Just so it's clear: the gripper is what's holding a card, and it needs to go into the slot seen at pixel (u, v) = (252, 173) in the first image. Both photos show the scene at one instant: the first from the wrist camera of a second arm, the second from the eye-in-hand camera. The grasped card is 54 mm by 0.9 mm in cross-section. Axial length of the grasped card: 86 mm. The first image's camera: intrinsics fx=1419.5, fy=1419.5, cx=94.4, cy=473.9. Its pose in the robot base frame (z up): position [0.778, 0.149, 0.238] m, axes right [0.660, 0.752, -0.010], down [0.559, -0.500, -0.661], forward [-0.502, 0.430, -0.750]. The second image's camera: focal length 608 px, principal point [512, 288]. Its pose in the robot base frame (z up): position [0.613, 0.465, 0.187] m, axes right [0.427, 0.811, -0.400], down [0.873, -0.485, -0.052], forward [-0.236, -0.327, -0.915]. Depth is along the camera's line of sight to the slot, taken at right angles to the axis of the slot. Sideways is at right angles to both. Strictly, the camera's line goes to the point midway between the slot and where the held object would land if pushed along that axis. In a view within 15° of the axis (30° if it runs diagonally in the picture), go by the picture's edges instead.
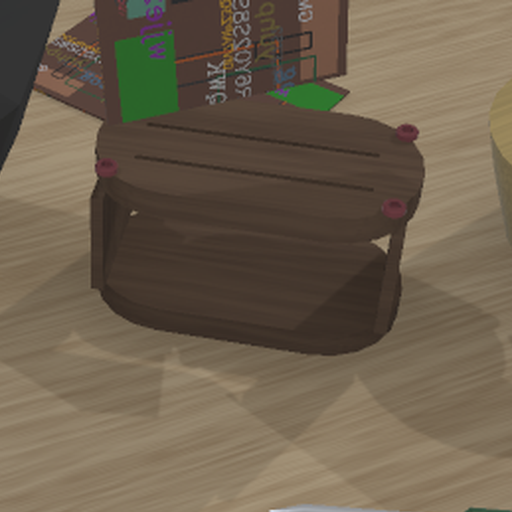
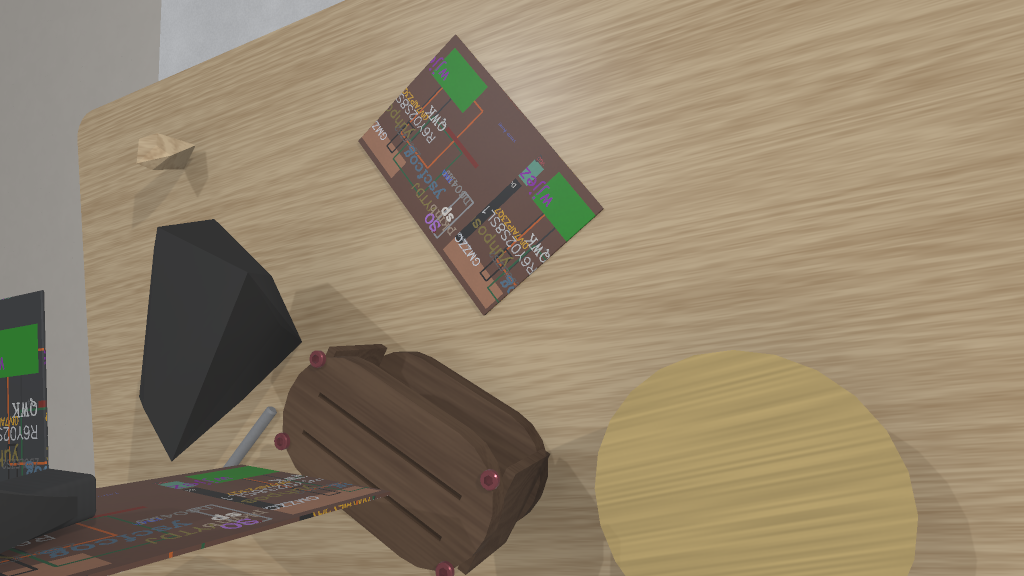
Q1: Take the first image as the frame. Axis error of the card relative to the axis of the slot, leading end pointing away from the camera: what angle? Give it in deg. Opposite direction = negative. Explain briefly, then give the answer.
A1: Leading end at [227, 100]
20 mm back along its center line: [224, 15]
If it were straight, that would be at [233, 17]
The difference has a component of 1.7 px away from the camera
At about 2.58 px/mm, that's 1.7 / 2.58 = 0.7 mm
Its rear end leans asin(0.7 / 20) = 2° that way, so its leading end points towards the camera
Final answer: -2
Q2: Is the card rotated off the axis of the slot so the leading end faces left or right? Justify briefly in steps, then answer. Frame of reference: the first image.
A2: Leading end at [227, 100]
20 mm back along its center line: [224, 15]
If it were straight, that would be at [233, 17]
The difference has a component of 9.3 px left
At about 4.82 px/mm, that's 9.3 / 4.82 = 1.9 mm
Its rear end leans asin(1.9 / 20) = 5° that way, so its leading end points right
Final answer: Right
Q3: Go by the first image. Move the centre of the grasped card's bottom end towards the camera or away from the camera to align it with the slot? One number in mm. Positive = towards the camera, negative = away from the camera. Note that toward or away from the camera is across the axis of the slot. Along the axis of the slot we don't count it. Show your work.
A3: The first image: leading end at [227, 100], slot at [252, 173]
The second image: leading end at [310, 478], slot at [367, 482]
Let g be the gap along the axis, d the offset away from the first image's camera, and s the offset to the right in the first image
s ≈ -6.7 mm
In the first image it looks 15.2 mm out along the axis: 0.8 g + 0.59 d + 0.01 s = 15.2
In the second image it looks 13.4 mm out along the axis: 0.63 g - 0.53 d - 0.57 s = 13.4
Solving: g = 17.3 mm, d = 2.5 mm
Final answer: +2.5
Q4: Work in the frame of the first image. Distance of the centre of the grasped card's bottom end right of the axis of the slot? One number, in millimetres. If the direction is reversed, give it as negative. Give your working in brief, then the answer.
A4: Leading end at [227, 100], slot at [252, 173]
Gap along the axis ≈ 17.2 mm
Pushed straight in, it lands at [223, 164]
Its miss has a component of 29.8 px left
Scale that way ≈ 4.43 px/mm
Offset = 29.8 / 4.43 = 6.7 mm
Final answer: -6.7
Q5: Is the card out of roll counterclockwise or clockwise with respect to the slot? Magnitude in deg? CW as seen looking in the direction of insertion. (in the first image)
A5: 27° counterclockwise
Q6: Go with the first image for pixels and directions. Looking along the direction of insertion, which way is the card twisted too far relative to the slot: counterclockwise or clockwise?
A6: counterclockwise
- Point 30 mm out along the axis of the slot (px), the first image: [262, 55]
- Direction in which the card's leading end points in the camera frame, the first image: [0.10, 0.69, 0.72]
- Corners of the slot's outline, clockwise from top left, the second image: [305, 431], [439, 535], [437, 539], [303, 435]
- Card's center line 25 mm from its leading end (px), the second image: [227, 495]
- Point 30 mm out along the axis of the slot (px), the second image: [290, 512]
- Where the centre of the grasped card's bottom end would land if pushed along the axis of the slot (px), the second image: [352, 464]
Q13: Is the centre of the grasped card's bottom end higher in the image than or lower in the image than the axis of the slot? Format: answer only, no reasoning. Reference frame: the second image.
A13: Higher
